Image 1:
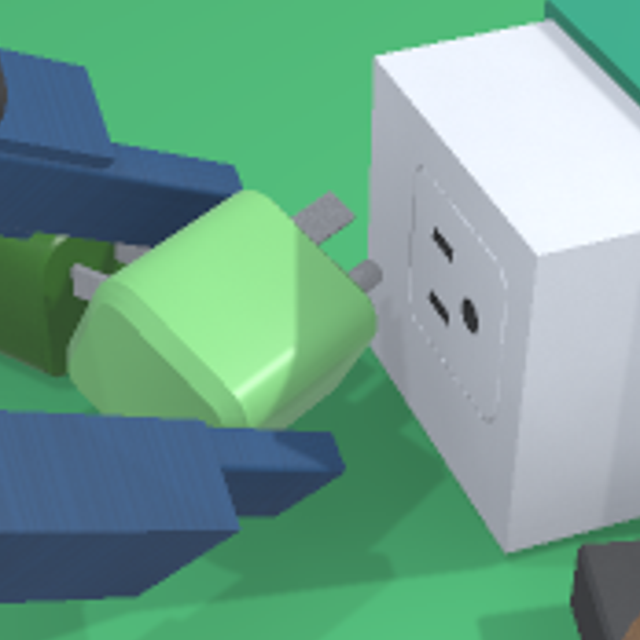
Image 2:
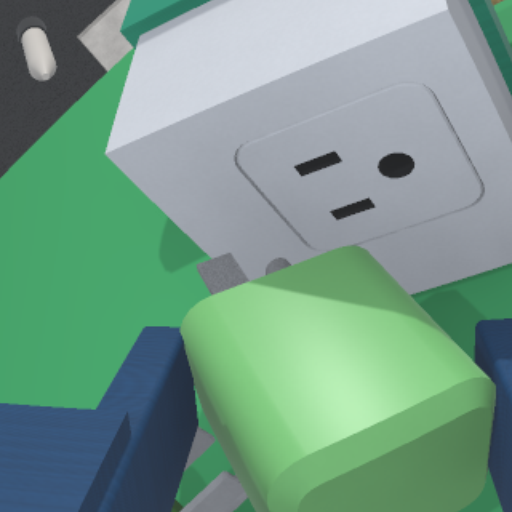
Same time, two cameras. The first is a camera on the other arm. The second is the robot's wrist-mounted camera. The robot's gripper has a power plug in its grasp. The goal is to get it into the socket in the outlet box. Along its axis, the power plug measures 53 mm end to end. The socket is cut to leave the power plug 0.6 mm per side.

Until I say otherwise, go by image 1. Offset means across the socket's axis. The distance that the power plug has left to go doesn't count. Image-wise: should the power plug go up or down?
Down
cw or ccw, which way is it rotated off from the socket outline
cw
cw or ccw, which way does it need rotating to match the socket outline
ccw
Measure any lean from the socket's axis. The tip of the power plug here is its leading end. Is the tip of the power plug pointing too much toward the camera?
No
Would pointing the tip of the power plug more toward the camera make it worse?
No
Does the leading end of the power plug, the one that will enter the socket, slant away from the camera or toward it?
away
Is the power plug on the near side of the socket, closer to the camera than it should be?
No
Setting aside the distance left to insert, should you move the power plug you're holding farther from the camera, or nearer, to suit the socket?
Nearer
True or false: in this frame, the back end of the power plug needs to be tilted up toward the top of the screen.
True
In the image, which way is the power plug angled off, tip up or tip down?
Tip up
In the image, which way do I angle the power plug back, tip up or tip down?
Tip down
